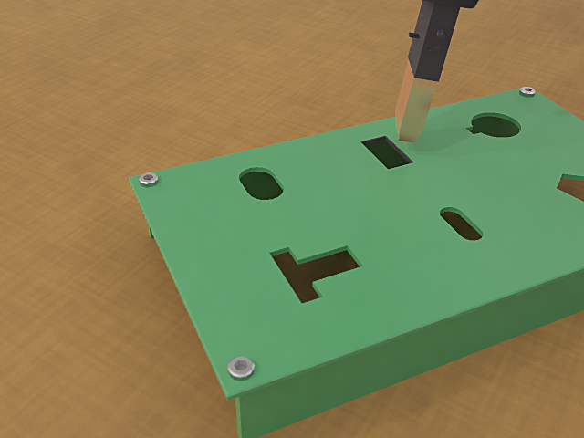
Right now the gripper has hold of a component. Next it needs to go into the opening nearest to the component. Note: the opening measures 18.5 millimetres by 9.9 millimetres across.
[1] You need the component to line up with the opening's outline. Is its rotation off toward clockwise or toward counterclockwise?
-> It's off toward clockwise.
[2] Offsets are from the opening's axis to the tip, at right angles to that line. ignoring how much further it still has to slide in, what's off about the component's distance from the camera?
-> it's too far
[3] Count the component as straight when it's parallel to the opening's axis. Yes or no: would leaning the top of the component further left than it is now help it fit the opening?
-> yes
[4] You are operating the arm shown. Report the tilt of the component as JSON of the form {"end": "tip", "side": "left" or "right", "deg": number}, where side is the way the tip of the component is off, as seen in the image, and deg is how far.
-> {"end": "tip", "side": "left", "deg": 7}
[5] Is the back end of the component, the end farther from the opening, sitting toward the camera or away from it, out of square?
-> Away from it
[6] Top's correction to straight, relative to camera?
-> 6° toward the camera.
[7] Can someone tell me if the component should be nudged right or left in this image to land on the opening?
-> It should be nudged left.
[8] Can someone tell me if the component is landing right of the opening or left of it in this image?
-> It's landing right of it.
